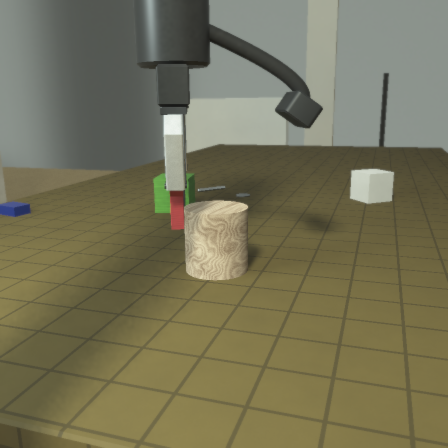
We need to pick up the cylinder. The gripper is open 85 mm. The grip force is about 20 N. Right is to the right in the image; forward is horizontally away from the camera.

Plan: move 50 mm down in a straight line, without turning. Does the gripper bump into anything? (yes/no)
no
